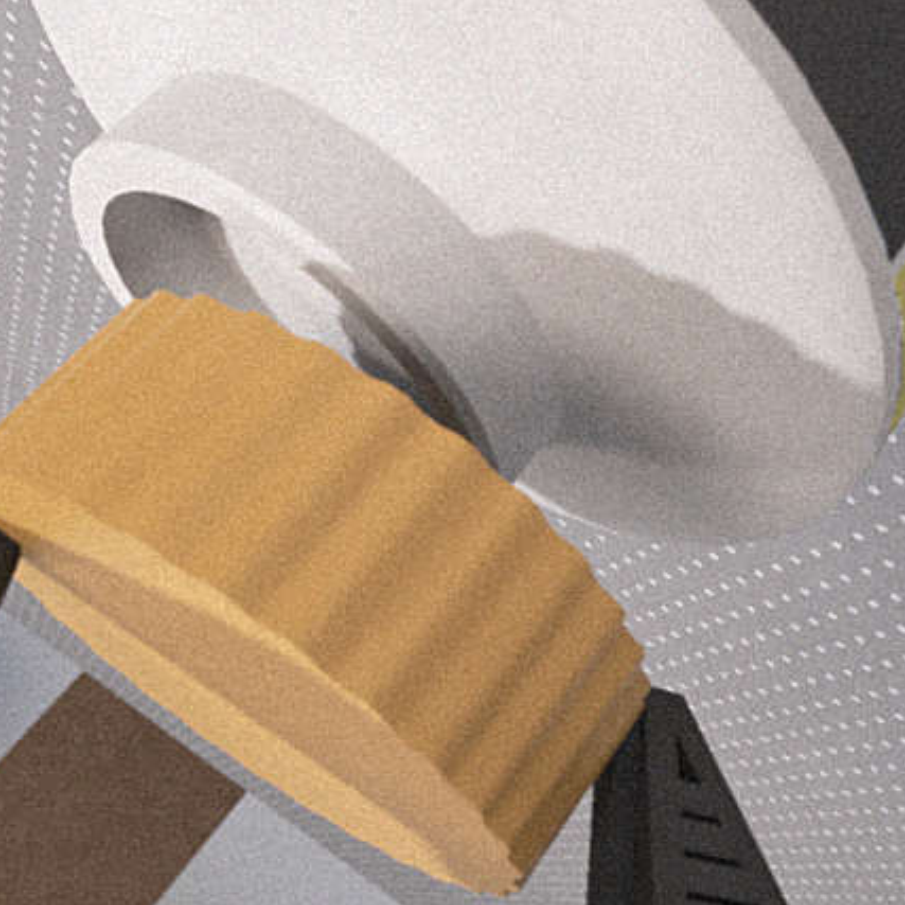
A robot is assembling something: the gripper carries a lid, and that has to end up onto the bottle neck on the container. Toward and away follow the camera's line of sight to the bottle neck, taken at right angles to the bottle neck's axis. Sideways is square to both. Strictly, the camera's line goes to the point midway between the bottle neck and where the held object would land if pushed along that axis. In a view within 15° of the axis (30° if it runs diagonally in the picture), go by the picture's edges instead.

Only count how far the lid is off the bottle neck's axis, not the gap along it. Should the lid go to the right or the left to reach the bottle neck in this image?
The left

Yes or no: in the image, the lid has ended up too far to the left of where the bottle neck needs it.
No

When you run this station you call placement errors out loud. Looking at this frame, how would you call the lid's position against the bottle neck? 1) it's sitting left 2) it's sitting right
2
